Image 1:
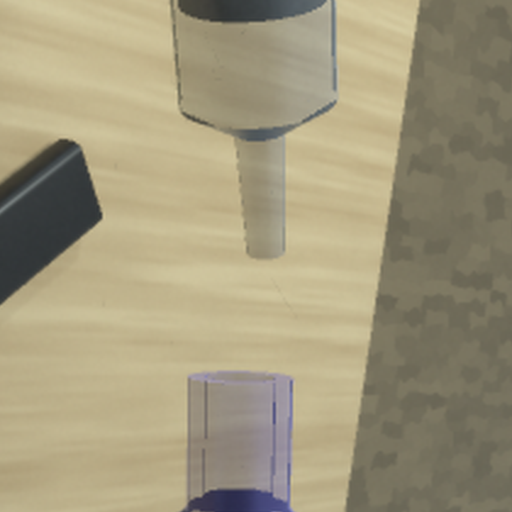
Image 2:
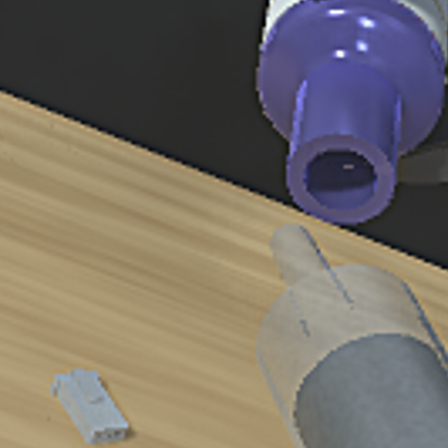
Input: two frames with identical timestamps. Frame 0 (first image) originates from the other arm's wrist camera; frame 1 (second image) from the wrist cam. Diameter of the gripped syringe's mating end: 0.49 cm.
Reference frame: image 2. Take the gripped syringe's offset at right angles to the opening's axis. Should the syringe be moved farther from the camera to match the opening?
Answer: Yes
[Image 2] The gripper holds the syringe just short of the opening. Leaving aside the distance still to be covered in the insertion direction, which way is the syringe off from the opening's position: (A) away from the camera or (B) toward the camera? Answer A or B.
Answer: B
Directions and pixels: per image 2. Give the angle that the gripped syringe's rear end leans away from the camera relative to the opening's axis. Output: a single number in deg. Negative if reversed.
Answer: -4
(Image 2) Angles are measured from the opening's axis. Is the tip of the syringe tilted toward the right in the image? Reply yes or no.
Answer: no
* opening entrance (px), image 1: (240, 377)
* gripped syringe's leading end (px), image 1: (265, 252)
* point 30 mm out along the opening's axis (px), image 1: (245, 66)
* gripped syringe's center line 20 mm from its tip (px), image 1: (255, 51)
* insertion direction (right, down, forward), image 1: [-0.02, 0.96, 0.28]
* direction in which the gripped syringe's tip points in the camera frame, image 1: [0.06, 0.80, 0.60]
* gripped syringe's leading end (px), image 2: (289, 241)
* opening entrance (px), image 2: (340, 180)
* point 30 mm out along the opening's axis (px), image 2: (318, 374)
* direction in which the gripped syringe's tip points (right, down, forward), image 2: [-0.35, -0.64, 0.68]
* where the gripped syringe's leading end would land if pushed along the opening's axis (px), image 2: (299, 166)
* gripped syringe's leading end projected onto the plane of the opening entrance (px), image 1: (263, 373)
